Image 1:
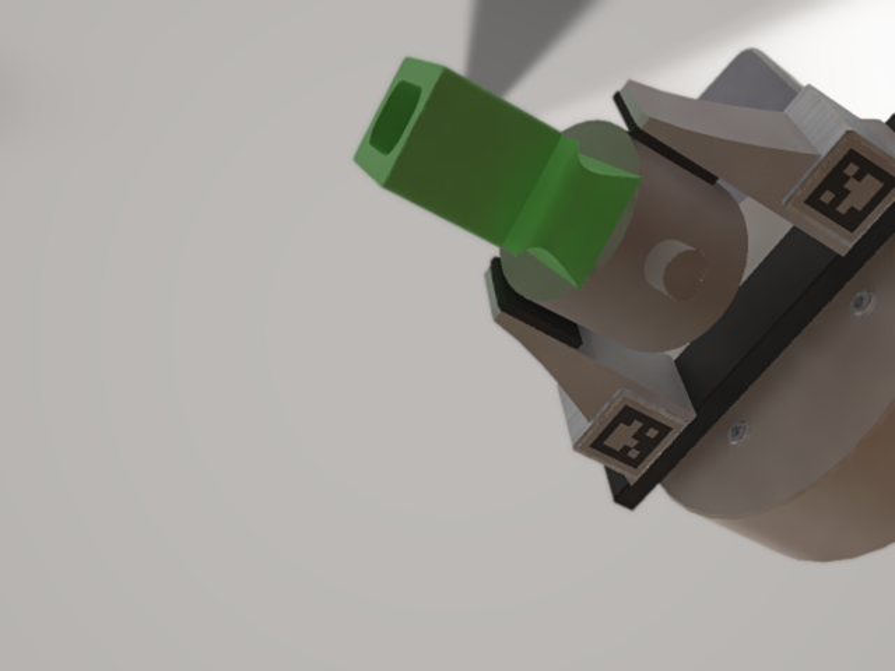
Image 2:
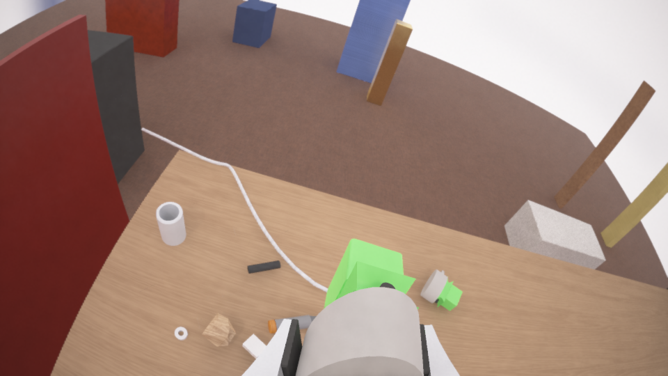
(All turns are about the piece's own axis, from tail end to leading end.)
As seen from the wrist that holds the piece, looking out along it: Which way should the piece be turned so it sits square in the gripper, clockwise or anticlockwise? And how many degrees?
19° anticlockwise
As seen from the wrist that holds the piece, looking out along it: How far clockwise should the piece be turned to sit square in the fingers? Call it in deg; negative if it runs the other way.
-19
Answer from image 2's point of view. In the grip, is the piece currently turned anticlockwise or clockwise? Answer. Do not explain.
Clockwise
